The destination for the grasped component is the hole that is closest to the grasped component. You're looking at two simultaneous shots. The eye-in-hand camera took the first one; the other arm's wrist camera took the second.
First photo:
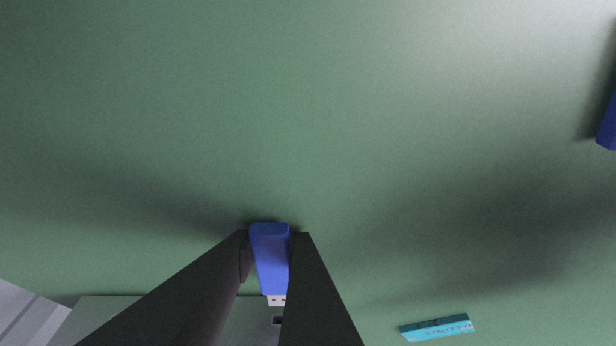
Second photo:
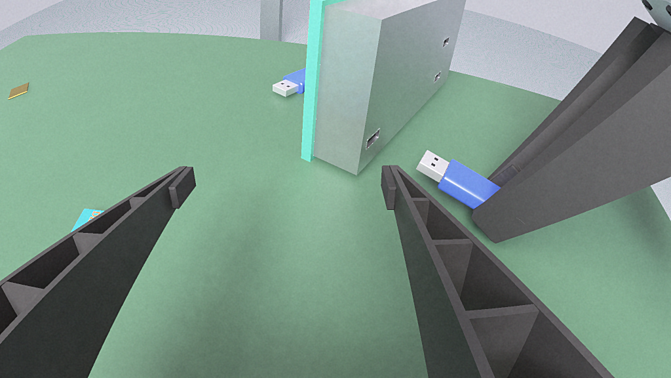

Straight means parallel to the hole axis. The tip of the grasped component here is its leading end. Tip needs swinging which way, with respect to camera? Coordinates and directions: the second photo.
Away from the camera.

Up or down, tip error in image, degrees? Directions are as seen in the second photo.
Up 6°

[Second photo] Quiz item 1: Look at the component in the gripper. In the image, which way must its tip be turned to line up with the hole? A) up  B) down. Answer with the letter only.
B

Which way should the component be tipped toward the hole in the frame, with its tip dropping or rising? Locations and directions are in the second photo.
dropping
